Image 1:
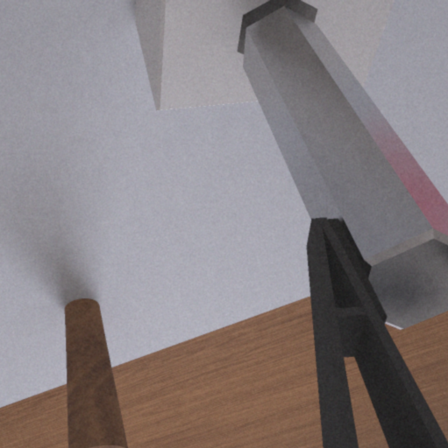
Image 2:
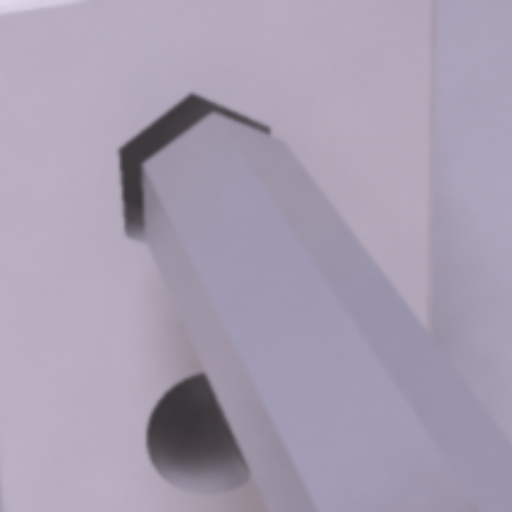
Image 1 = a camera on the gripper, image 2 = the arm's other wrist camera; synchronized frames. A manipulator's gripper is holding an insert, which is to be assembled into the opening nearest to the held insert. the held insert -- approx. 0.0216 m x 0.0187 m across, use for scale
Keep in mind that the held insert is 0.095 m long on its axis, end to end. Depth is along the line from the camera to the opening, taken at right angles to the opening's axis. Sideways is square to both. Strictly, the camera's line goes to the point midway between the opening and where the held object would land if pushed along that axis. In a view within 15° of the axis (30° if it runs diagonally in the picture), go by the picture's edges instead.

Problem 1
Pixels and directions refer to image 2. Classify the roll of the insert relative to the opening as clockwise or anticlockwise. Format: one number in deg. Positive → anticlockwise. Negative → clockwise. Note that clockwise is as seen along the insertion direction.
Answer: 0
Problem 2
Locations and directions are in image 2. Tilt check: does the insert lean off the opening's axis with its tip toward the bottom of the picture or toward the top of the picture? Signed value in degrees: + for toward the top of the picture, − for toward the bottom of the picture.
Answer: +14
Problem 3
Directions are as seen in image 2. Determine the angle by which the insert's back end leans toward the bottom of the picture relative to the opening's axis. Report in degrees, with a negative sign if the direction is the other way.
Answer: +14
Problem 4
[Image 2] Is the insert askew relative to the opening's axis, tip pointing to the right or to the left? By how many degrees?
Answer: 6 deg left
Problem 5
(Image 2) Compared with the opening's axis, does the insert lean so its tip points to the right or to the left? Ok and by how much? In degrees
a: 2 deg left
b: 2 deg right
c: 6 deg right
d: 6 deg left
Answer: d
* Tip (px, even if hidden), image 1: (278, 44)
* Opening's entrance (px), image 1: (276, 30)
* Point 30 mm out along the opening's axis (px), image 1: (309, 105)
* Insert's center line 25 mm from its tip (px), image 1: (302, 86)
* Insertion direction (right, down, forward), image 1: [-0.14, -0.79, 0.59]
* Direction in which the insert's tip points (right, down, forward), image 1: [-0.06, -0.62, 0.78]
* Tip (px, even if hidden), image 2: (211, 189)
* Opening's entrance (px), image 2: (196, 182)
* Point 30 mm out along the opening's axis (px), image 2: (231, 220)
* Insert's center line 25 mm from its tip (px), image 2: (260, 270)
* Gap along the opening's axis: 6.1 mm
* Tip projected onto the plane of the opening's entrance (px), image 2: (205, 182)
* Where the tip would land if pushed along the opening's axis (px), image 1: (272, 30)
